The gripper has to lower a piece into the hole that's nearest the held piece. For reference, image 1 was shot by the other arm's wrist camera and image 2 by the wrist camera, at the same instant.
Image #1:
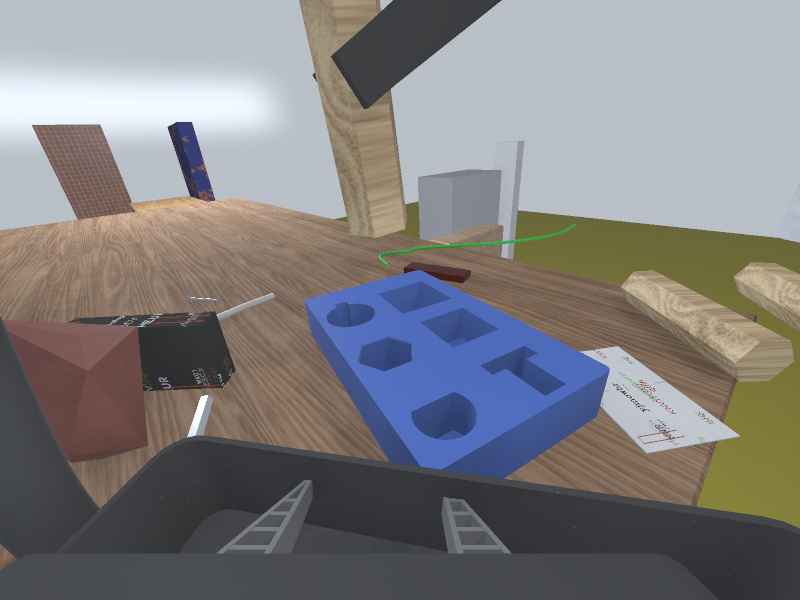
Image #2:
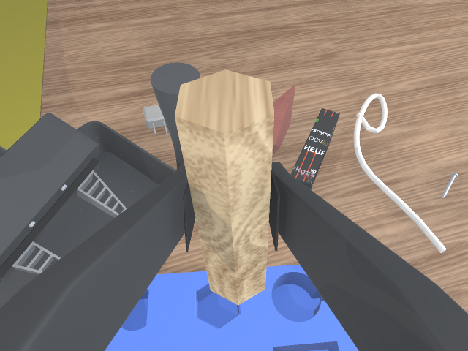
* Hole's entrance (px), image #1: (386, 351)
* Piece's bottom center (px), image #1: (379, 226)
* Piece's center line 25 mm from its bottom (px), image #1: (372, 181)
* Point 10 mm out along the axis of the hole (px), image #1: (385, 338)
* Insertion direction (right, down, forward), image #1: [0.06, 0.90, 0.43]
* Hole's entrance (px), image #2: (217, 301)
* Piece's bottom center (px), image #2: (237, 275)
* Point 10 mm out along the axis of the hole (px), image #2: (216, 297)
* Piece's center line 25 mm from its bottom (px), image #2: (236, 251)
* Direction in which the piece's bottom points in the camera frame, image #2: [0.04, 0.69, 0.72]
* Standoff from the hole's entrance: 75.2 mm
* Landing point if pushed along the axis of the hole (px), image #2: (235, 313)
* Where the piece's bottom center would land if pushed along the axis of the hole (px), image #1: (389, 338)

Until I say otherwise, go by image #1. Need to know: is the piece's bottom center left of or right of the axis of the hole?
Right

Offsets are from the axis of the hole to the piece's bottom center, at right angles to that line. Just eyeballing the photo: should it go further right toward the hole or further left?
It should go further left.

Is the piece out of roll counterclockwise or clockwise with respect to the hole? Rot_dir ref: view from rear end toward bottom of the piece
Clockwise

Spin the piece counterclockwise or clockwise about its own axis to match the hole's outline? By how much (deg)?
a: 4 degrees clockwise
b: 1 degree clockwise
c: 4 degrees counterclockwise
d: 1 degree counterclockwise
c

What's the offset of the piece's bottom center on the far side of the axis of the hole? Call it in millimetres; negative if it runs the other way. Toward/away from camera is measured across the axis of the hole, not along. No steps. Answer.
15.5

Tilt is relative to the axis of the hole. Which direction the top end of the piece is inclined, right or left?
It is inclined to the left.

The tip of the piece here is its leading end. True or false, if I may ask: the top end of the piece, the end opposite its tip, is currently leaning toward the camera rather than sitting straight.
True

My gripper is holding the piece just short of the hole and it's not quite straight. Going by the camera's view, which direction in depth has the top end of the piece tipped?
Toward the camera

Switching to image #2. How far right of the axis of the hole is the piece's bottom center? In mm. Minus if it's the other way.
13.4
